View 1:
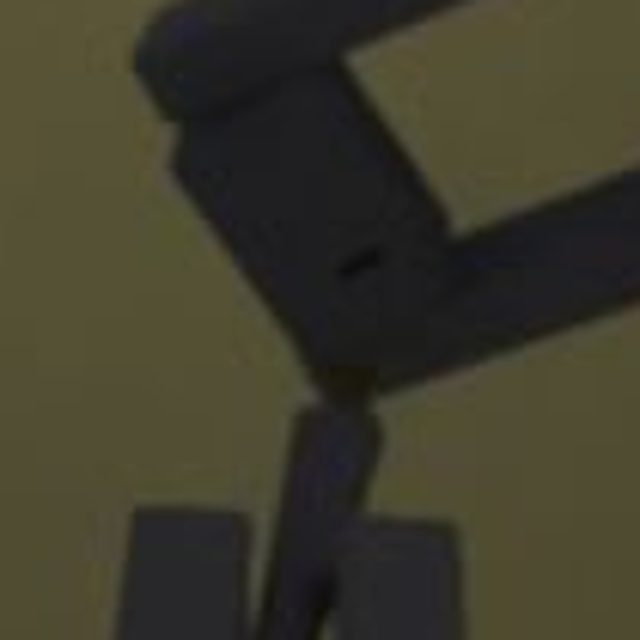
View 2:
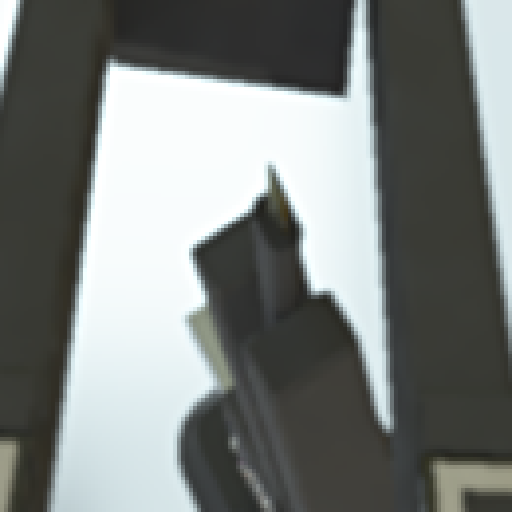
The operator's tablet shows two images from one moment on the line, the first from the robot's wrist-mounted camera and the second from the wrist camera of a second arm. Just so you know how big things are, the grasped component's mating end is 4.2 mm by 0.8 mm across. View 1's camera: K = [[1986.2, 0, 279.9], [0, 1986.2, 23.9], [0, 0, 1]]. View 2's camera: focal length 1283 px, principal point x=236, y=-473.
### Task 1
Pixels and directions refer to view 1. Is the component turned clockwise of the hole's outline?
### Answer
Yes.

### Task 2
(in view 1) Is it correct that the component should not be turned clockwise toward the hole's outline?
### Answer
Yes

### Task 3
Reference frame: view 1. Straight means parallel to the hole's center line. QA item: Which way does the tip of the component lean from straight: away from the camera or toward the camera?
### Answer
The tip leans 8° toward the camera.

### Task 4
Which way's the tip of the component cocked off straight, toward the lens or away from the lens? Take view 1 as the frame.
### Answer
Toward

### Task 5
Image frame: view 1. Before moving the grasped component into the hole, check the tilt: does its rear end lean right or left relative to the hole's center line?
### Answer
Left

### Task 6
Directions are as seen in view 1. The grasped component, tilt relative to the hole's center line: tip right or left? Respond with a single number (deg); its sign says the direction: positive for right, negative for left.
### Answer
7

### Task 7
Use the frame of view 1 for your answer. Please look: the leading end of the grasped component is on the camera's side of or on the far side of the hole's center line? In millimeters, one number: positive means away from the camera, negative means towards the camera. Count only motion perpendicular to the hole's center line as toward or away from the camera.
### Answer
0

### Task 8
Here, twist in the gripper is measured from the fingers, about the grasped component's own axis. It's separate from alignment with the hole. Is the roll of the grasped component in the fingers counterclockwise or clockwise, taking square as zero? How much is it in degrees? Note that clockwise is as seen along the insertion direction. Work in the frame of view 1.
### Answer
Can't tell exactly from this view: somewhere between 6 degrees clockwise and 22 degrees counterclockwise. I'd look again from closer, or from another side.
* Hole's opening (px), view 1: x=360, y=264
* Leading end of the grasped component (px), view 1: x=355, y=366
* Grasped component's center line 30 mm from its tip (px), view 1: x=293, y=610
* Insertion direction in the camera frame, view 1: [0.06, -0.31, 0.95]
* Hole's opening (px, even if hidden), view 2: x=287, y=44
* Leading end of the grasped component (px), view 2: x=276, y=177
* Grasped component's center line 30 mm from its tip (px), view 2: x=279, y=303
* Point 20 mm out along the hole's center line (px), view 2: x=277, y=173
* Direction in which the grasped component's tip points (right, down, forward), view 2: [-0.03, -0.82, -0.56]
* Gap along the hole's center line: 21 mm
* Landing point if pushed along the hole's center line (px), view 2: x=286, y=44
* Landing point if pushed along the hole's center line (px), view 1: x=359, y=264

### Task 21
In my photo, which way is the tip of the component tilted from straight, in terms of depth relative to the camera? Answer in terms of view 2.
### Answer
Toward the camera

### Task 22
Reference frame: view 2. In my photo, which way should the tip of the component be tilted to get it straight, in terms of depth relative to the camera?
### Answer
Away from the camera
